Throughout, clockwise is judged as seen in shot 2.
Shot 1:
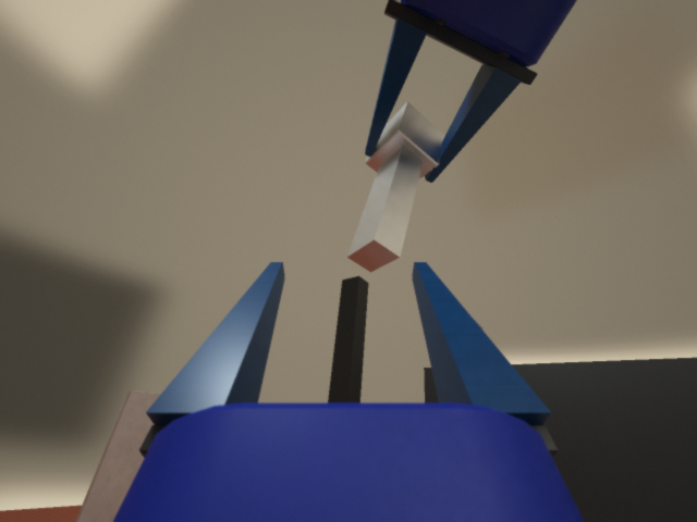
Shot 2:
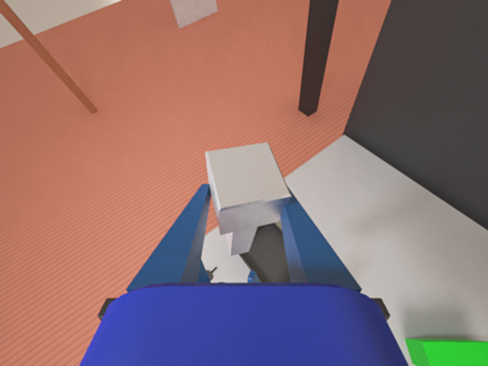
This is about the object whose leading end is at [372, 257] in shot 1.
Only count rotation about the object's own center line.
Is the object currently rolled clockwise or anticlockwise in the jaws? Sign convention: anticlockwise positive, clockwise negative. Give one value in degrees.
15
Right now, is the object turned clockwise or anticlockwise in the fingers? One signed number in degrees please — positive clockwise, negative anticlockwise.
-15
